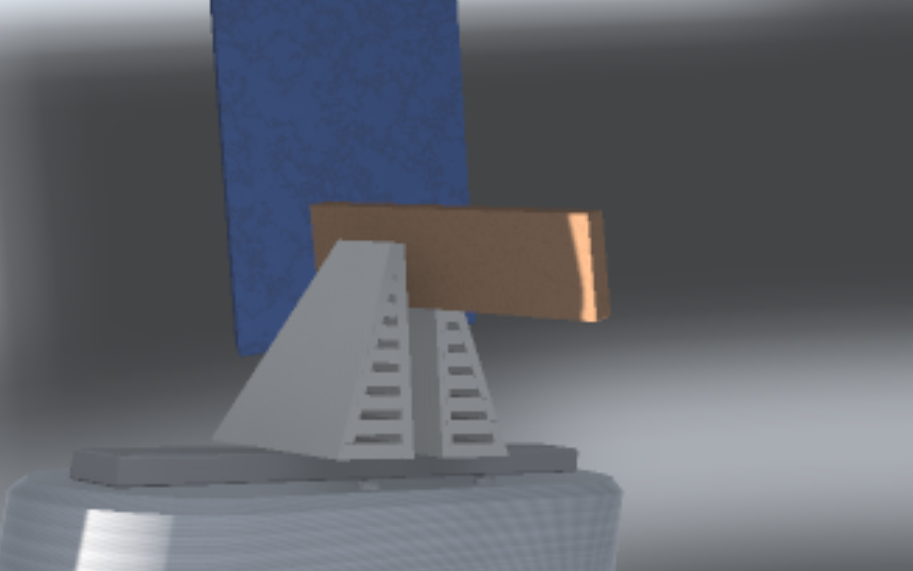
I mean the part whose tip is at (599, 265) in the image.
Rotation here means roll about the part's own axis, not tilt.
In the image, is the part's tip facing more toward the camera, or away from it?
Toward
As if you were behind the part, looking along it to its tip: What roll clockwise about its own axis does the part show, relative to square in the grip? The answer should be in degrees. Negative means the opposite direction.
17
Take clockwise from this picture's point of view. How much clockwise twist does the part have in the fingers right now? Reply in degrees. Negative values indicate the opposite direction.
-17
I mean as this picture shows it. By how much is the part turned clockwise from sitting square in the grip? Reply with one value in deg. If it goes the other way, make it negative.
-17
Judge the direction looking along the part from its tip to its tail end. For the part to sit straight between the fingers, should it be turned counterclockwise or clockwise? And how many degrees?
Clockwise, 17°
